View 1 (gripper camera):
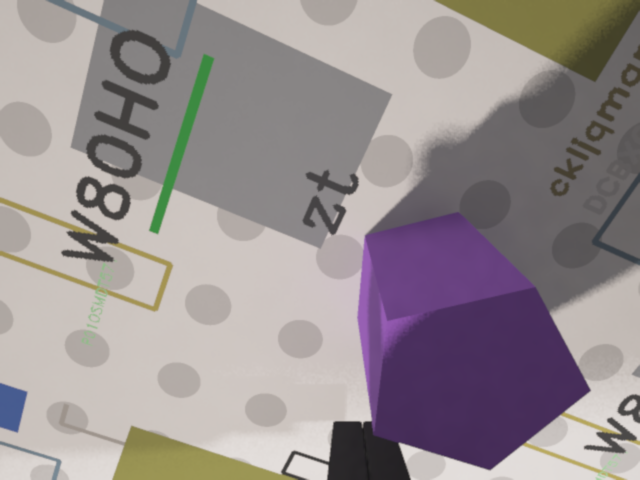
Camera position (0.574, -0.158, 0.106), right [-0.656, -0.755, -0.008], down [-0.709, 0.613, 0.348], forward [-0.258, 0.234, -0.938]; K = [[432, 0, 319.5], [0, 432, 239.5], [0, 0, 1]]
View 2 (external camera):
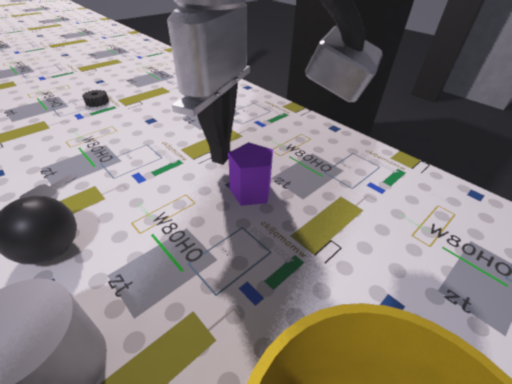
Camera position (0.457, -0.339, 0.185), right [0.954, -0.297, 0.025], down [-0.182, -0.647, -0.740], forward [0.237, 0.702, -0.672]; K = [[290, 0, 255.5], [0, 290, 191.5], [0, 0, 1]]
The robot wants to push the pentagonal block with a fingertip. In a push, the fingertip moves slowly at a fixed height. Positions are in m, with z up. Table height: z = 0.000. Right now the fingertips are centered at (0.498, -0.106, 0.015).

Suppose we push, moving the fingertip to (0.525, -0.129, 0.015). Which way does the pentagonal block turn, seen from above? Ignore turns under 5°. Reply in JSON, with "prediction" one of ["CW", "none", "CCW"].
{"prediction": "CW"}
